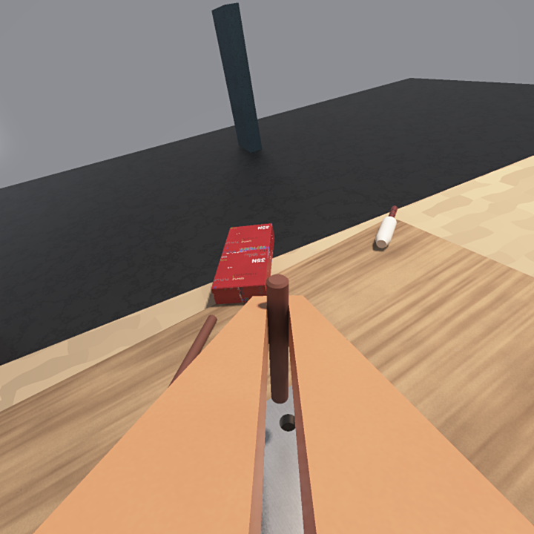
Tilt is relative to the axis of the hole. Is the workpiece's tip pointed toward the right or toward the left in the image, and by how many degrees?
Toward the left, 2.5°

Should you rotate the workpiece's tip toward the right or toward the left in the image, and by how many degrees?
Toward the right, 2.5°

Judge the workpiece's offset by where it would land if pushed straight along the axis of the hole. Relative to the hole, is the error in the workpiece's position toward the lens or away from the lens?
Toward the lens

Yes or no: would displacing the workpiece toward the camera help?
No

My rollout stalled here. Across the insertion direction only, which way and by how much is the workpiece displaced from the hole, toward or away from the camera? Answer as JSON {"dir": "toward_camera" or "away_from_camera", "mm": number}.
{"dir": "toward_camera", "mm": 1.5}

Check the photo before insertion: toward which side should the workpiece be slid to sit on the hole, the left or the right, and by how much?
The right, 2.9 mm

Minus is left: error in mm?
-2.9 mm

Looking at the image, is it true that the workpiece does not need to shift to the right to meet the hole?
No
